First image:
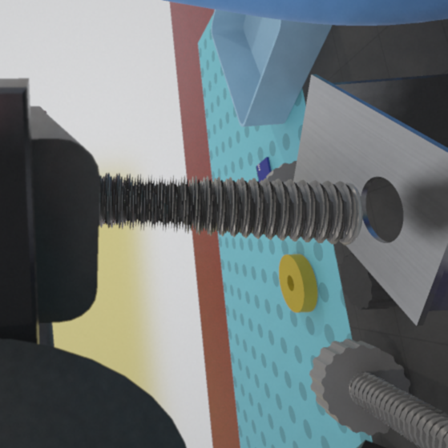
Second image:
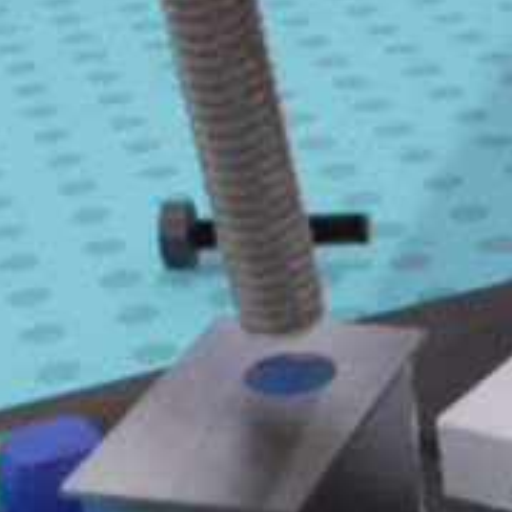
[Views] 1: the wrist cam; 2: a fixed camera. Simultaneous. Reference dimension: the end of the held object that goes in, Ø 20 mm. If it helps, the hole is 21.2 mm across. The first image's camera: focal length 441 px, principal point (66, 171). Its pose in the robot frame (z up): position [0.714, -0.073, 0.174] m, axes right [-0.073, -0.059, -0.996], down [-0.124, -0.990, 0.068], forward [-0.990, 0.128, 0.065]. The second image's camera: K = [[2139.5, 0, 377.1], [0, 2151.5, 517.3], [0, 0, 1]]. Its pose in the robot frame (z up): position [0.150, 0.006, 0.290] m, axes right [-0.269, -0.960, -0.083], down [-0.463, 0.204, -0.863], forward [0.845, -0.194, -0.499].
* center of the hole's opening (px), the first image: (380, 209)
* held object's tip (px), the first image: (349, 213)
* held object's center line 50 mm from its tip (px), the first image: (183, 204)
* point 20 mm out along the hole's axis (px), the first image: (315, 213)
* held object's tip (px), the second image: (283, 318)
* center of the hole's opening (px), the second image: (290, 373)
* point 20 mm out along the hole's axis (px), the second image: (280, 289)
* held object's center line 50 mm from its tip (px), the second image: (235, 115)
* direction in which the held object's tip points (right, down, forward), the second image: [0.17, 0.76, 0.62]
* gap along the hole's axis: 11.5 mm
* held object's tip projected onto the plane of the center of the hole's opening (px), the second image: (288, 365)
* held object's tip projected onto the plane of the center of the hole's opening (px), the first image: (388, 211)
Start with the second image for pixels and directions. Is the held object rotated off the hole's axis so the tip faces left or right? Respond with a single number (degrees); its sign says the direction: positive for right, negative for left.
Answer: 6
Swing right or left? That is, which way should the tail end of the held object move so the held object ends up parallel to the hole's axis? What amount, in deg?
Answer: right, 6°
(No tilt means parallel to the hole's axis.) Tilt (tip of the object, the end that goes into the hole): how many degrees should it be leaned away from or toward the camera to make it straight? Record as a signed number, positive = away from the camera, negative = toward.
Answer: -9°
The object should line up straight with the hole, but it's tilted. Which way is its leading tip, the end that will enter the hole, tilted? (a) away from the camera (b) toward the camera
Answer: a
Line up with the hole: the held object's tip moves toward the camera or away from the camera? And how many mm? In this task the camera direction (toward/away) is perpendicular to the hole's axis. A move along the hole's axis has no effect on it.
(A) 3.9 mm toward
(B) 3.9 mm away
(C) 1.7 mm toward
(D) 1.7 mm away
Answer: A
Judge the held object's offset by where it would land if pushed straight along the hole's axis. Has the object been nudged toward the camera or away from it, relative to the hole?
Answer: Away from it
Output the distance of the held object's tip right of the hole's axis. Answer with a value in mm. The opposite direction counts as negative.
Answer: -0.1
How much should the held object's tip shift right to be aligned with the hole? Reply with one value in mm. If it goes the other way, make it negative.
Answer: 0.1
